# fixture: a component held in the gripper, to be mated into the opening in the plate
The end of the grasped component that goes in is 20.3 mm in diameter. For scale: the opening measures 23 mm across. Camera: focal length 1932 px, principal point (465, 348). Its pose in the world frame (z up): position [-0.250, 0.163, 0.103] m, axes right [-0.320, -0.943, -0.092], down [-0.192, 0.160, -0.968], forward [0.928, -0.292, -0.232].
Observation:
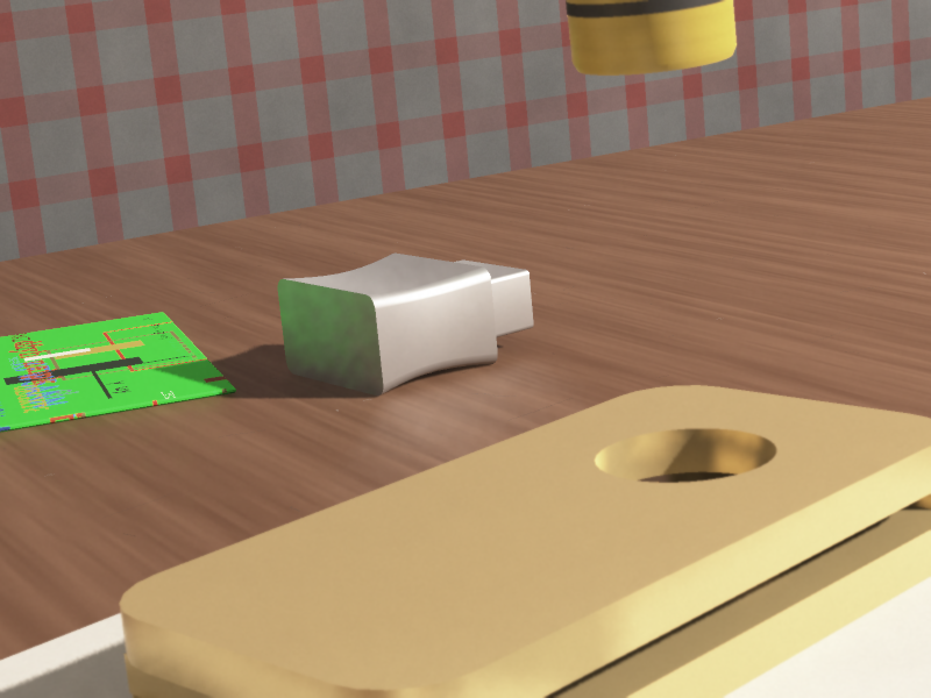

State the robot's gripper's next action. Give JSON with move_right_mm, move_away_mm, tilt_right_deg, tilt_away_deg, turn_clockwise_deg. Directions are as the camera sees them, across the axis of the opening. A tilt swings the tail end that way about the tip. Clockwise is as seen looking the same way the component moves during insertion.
{"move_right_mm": 0.4, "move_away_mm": -4.6, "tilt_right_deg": 1, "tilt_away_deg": 2, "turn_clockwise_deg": 0}
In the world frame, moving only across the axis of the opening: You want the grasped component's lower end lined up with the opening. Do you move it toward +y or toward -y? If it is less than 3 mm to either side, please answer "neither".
neither
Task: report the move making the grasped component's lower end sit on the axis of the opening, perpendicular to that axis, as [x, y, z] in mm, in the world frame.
[-4.4, 1.4, 0.0]
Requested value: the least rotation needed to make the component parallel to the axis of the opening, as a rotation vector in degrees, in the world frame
[2, 2, 0]
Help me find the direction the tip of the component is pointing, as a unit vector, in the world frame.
[0.03, -0.04, -1.00]
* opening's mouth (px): (685, 454)
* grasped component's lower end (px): (654, 61)
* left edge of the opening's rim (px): (595, 460)
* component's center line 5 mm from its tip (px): (651, 21)
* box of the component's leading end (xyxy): [577, 48, 732, 75]
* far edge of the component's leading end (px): (654, 51)
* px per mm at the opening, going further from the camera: 2.3
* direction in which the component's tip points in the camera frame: [0.12, 0.96, 0.27]
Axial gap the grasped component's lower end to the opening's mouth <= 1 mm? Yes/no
no
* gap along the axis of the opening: 49.4 mm
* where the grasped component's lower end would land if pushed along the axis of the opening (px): (681, 444)
